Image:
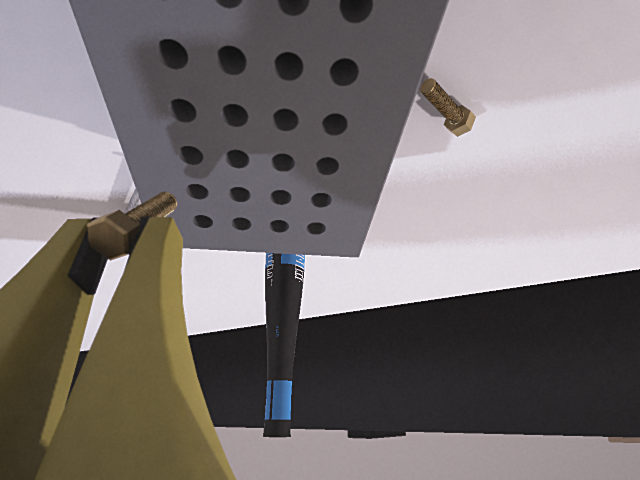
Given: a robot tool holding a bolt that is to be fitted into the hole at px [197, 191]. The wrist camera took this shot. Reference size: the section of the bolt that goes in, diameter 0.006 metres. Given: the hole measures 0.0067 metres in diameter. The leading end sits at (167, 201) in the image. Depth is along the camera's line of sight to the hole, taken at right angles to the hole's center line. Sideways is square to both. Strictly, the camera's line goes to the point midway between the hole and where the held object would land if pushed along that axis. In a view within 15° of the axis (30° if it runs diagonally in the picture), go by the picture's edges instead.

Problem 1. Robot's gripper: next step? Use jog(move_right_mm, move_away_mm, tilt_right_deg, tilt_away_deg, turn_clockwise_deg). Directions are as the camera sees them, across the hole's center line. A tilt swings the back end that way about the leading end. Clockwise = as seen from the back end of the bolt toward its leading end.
jog(7.1, 2.2, 20, 22, 0)
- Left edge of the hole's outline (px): (186, 188)
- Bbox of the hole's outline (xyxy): [185, 183, 208, 199]
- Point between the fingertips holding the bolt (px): (128, 227)
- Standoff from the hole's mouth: 8.7 mm
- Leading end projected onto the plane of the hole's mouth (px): (174, 179)
